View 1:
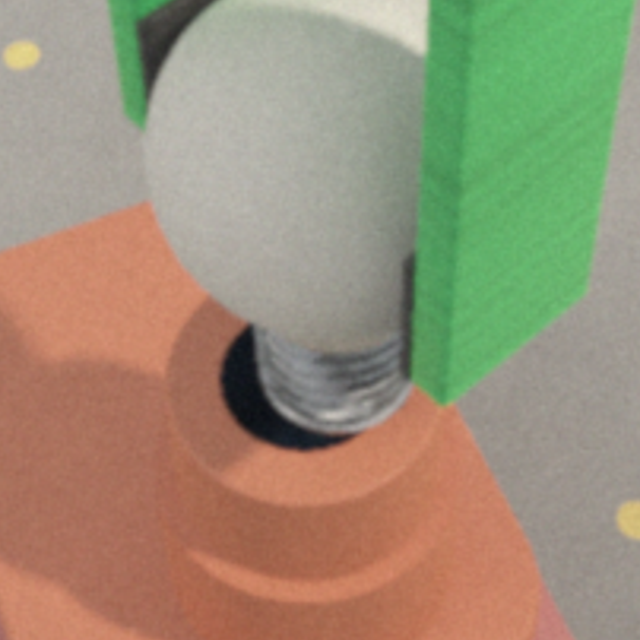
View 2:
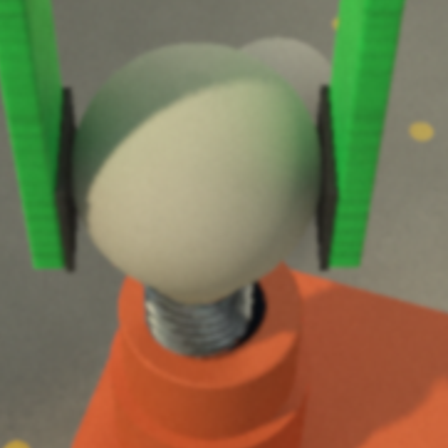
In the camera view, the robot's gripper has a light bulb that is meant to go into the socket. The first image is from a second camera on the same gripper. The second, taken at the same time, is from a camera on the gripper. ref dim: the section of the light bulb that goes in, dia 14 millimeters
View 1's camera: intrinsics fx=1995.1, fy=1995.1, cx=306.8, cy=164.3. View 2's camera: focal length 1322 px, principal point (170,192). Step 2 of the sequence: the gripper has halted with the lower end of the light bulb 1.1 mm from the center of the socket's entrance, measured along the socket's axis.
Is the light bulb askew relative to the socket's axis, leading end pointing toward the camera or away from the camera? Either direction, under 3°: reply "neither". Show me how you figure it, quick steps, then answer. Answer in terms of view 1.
Leading end at (338,368)
30 mm back along its center line: (335,159)
If it were straight, that would be at (335,159)
The difference has a component of 0.0 px toward the camera
At about 10.61 px/mm, that's 0.0 / 10.61 = 0.0 mm
Its upper end leans asin(0.0 / 30) = 0° that way
Answer: neither
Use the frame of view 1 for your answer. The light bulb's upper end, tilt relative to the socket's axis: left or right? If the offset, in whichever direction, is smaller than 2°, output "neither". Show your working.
Leading end at (338,368)
30 mm back along its center line: (335,159)
If it were straight, that would be at (335,159)
The difference has a component of 0.0 px right
At about 13.34 px/mm, that's 0.0 / 13.34 = 0.0 mm
Its upper end leans asin(0.0 / 30) = 0° that way
Answer: neither
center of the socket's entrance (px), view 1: (305,376)
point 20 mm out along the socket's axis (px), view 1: (299,245)
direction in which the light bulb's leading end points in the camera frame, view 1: [0.02, 0.60, 0.80]
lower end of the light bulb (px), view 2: (197,314)
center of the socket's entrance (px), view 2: (210,304)
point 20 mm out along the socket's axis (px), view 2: (211,216)
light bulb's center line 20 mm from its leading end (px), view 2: (196,226)
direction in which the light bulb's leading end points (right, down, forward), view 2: [0.02, 0.60, 0.80]
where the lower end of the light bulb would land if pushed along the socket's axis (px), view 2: (197,319)
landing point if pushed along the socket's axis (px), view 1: (338,374)
